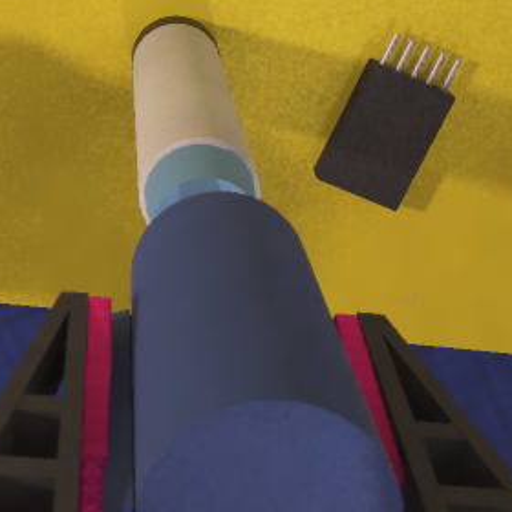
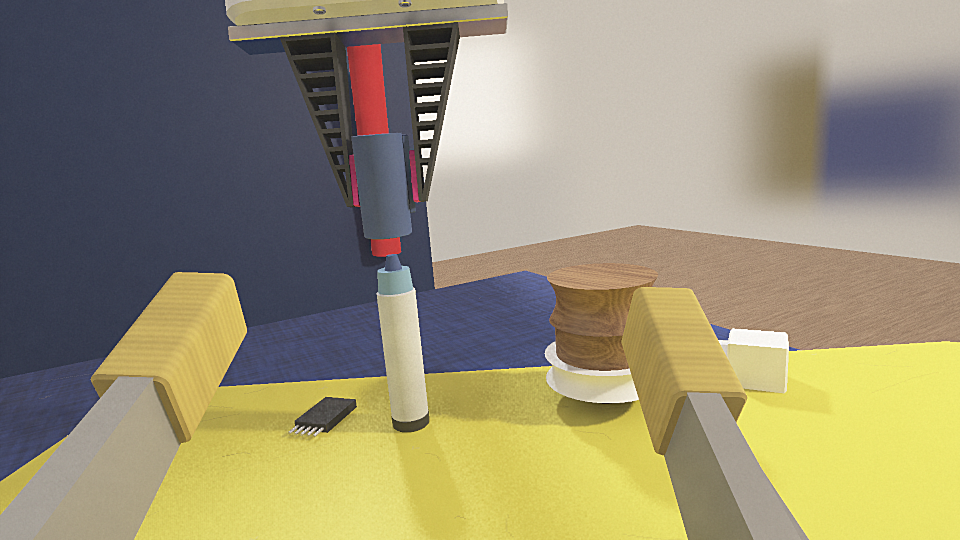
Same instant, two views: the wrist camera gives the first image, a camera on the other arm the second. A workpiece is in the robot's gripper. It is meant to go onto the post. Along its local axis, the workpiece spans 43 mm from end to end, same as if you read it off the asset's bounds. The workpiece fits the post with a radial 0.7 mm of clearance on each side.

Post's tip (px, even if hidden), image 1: [209, 250]
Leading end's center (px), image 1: [219, 273]
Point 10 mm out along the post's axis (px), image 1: [217, 290]
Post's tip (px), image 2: [391, 255]
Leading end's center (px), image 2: [388, 234]
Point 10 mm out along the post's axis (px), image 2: [389, 233]
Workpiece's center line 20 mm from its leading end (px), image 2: [383, 189]
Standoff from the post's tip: 10 mm
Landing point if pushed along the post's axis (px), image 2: [390, 256]
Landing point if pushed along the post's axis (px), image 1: [211, 235]
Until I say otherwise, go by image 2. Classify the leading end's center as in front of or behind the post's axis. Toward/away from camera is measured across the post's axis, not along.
In front
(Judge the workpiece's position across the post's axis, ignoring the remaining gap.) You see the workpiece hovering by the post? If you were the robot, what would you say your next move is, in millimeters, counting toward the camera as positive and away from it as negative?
-2 mm
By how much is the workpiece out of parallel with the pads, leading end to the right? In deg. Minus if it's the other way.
0
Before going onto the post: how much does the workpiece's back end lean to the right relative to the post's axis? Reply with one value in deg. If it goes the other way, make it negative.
0
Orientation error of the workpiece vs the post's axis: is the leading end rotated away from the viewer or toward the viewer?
Away
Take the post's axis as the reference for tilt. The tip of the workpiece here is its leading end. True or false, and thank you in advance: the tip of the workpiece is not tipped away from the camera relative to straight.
False
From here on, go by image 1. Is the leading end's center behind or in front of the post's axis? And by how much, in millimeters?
In front, 2 mm
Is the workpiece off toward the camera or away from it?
toward
